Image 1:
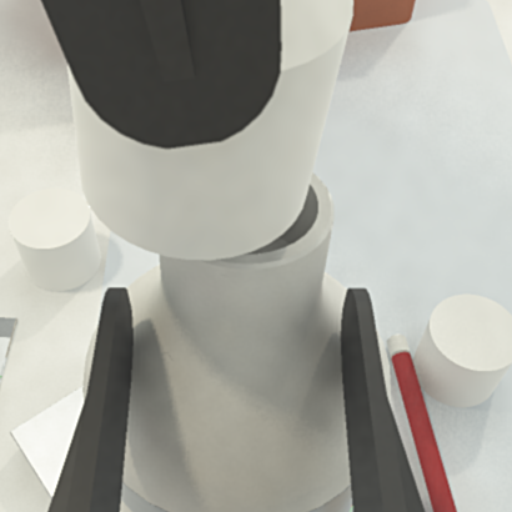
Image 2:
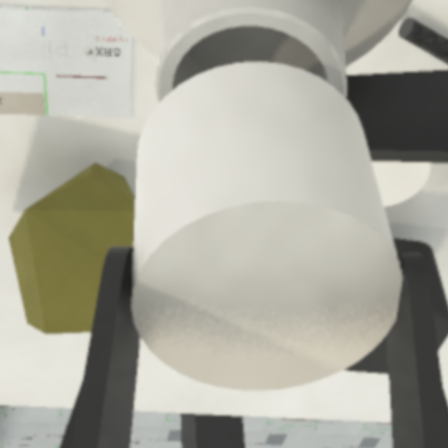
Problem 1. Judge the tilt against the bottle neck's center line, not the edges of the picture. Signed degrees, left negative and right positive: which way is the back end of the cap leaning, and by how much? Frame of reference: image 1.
+4°

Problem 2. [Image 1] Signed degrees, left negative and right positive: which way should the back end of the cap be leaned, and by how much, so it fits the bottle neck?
-4°

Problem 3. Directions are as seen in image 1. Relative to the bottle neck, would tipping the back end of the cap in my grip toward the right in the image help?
No

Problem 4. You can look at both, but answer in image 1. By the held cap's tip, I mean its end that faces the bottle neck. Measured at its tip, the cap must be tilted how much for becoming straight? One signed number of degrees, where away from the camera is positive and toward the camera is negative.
-5°

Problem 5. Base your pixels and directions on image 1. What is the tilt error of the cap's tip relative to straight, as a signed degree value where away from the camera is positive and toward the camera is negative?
+5°

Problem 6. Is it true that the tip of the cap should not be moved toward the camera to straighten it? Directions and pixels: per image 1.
No

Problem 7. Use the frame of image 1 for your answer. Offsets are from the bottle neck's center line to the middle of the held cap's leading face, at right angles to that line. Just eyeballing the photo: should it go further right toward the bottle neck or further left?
It should go further right.

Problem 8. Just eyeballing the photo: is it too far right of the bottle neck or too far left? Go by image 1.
It's too far left.

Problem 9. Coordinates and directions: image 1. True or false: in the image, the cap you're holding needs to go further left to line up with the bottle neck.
False

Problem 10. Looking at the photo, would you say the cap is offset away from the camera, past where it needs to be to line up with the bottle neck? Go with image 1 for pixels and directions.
No
